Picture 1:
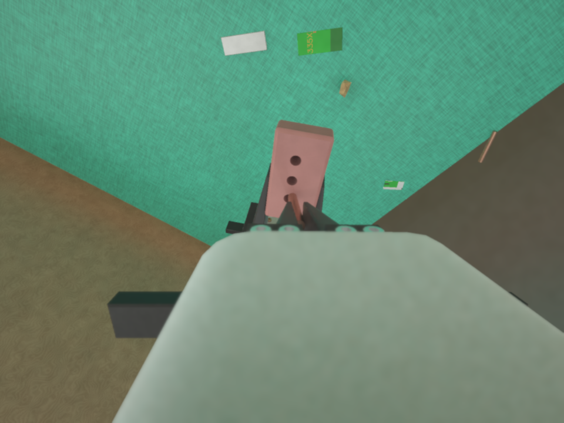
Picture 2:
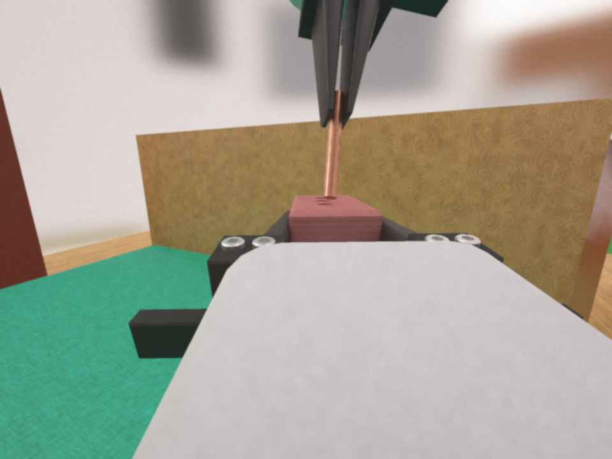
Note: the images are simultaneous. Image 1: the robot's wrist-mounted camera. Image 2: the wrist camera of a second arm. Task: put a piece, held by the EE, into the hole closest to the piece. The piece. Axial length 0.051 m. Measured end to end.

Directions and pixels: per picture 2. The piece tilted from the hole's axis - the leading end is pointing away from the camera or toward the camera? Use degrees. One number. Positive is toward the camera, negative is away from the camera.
20
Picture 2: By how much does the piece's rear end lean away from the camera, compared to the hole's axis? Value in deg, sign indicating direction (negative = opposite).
20
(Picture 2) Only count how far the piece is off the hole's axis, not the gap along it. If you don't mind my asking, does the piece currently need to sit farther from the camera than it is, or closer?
closer
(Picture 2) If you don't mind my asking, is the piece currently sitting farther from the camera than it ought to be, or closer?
farther
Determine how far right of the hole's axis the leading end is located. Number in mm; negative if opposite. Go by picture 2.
2.0
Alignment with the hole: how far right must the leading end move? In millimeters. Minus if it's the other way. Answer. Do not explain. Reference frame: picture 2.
-2.0
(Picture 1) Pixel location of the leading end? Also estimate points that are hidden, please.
(292, 197)
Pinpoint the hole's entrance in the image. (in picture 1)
(288, 198)
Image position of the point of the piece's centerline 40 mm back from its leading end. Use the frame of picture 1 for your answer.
(297, 218)
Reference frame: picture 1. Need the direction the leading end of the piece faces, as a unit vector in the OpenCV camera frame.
[-0.02, -0.34, 0.94]
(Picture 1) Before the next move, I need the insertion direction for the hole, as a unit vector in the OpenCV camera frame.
[0.12, -0.61, 0.78]
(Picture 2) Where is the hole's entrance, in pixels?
(325, 204)
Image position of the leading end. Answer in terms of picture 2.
(329, 197)
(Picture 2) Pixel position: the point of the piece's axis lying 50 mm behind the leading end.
(337, 95)
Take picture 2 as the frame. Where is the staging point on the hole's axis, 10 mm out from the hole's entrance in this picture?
(325, 181)
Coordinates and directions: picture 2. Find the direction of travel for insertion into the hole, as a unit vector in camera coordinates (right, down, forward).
[0.01, 0.98, 0.21]
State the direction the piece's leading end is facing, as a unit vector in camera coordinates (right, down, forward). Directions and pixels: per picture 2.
[-0.09, 0.99, -0.12]
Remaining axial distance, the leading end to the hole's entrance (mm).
2.5 mm
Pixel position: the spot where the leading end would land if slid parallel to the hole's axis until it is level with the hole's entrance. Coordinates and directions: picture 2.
(329, 203)
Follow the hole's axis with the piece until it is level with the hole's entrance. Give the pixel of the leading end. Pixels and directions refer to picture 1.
(292, 195)
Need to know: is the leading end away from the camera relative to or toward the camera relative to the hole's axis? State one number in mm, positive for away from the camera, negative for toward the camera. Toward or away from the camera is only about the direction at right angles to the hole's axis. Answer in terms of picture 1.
-3.4
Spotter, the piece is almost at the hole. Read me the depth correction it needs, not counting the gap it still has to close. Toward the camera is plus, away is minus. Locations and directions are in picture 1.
-3.4 mm
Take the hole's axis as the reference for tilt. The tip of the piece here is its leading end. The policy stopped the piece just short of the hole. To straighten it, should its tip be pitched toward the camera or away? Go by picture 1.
Its tip should be pitched toward the camera.
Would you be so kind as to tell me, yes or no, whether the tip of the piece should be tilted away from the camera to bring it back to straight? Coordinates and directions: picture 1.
No
